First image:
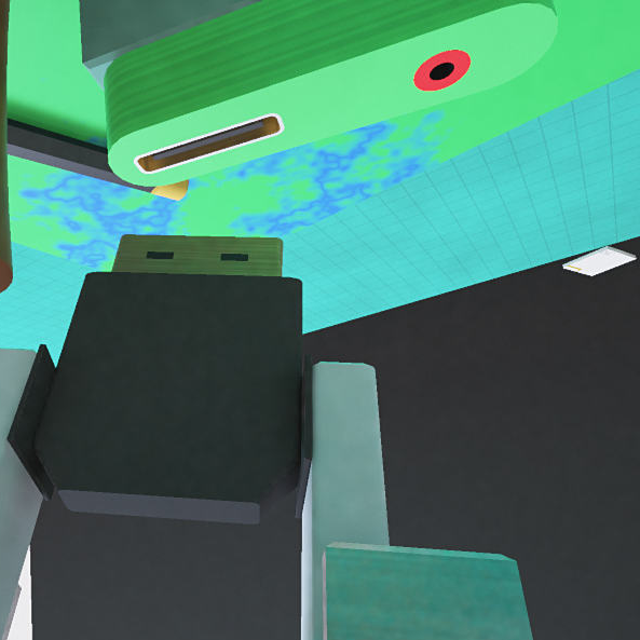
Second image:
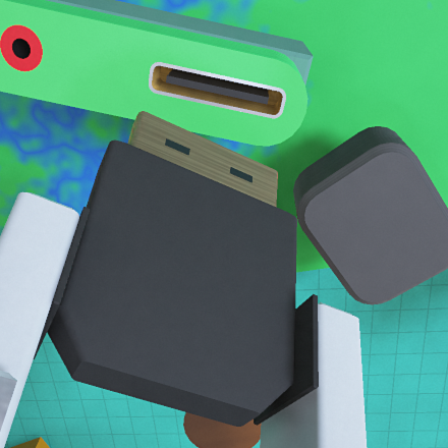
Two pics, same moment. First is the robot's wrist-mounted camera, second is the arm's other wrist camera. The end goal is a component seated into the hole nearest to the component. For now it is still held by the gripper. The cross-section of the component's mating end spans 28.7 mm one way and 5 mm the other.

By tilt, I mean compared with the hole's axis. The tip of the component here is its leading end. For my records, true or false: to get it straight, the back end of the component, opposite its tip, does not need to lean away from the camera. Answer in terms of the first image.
False
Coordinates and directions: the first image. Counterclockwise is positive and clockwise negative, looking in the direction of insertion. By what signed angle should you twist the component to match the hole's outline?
+17°
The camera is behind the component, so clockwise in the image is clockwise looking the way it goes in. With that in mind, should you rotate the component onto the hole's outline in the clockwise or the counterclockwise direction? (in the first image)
Rotate it in the counterclockwise direction.
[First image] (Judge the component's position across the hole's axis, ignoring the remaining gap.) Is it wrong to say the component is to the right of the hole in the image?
Yes
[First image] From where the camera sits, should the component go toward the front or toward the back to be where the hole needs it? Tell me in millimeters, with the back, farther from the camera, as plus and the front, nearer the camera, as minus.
+6 mm
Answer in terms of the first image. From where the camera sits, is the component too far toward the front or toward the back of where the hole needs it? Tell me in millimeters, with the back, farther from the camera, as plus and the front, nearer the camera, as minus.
-6 mm
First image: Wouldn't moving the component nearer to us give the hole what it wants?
No
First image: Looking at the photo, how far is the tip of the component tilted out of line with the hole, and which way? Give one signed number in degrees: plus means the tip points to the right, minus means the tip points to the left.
9°
